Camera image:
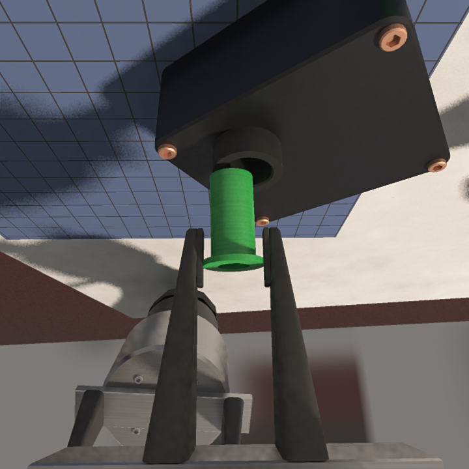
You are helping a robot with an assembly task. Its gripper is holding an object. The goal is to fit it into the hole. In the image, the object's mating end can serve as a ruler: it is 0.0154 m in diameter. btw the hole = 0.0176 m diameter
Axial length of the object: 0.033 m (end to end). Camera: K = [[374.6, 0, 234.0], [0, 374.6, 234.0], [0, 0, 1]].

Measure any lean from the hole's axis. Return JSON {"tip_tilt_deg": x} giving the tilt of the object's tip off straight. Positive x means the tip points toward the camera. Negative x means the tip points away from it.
{"tip_tilt_deg": 10.0}
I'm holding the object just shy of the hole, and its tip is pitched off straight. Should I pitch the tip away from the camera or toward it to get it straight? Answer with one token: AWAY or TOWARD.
AWAY
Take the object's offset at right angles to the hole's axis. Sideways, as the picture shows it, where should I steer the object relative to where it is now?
Further right
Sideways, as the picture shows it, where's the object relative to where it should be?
Too far left
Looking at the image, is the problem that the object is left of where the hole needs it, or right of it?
It's left of it.
